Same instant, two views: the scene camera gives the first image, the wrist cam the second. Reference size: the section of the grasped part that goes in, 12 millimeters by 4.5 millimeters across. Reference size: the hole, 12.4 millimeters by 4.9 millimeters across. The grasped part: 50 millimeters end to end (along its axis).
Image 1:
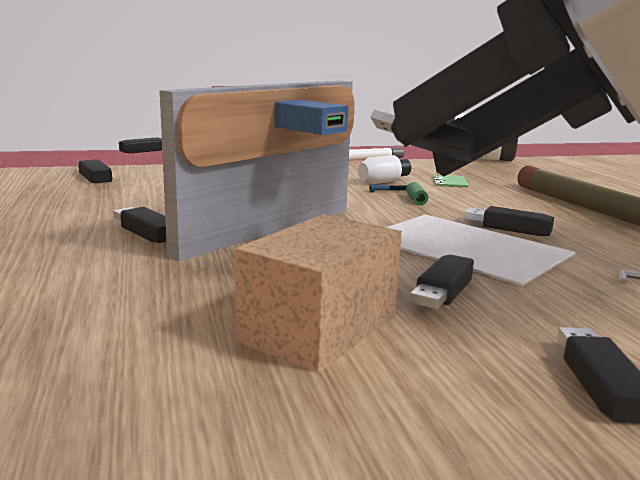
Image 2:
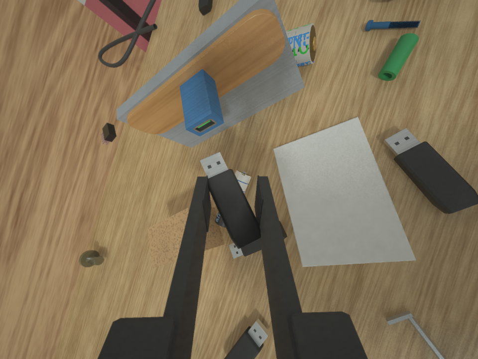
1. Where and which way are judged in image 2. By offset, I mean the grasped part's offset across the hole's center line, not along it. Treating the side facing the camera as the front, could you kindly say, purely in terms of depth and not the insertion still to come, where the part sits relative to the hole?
In front of it

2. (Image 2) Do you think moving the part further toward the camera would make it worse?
Yes
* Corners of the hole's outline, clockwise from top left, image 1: [327, 116], [343, 114], [342, 124], [327, 126]
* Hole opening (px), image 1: [335, 120]
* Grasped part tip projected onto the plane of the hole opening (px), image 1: [338, 113]
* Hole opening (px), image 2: [204, 126]

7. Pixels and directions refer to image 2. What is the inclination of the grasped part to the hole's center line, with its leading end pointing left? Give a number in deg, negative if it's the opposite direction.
14

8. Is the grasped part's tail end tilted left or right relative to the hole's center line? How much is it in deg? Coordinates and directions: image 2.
Right, 14°
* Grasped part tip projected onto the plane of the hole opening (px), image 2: [204, 122]

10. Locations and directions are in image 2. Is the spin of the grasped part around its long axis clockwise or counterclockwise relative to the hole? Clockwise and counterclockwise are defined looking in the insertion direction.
Clockwise

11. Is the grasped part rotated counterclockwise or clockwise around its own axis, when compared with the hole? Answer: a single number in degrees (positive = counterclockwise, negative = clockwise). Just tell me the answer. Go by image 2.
-33
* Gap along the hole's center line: 22.5 mm
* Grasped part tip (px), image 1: [375, 118]
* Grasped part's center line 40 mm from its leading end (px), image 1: [453, 142]

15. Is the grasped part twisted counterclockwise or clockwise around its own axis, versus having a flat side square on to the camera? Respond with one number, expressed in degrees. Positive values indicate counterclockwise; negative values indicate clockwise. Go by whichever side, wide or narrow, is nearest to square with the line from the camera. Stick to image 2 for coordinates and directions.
-3
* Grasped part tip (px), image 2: [210, 157]
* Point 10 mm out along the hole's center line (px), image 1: [351, 122]
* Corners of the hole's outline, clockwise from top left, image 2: [194, 128], [210, 119], [215, 123], [200, 131]
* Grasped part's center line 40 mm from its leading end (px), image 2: [241, 224]
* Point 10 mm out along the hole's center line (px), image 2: [207, 140]

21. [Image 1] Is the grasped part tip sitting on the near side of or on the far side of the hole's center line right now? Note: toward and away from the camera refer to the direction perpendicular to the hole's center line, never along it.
Far side
